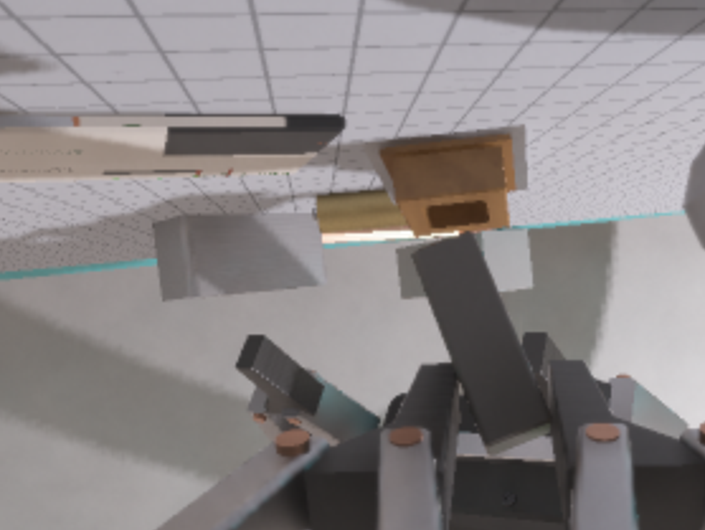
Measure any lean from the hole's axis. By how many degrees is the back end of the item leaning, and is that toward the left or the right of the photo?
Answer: 16°, toward the right.

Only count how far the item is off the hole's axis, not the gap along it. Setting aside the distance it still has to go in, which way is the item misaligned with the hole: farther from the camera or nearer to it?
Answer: Nearer

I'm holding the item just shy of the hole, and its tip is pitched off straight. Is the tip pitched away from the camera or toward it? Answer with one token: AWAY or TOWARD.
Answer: AWAY

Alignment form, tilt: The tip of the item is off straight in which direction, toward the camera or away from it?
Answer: The tip is off straight by 7° away from the camera.

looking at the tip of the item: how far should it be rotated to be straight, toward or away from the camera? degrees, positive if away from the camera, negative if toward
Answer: -7°

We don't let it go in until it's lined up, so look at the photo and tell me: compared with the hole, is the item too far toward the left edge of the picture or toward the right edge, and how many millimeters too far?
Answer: Toward the left edge, 2.9 mm

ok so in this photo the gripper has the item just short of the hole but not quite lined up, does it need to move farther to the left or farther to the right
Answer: farther to the right

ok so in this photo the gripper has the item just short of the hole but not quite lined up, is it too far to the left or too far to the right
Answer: too far to the left
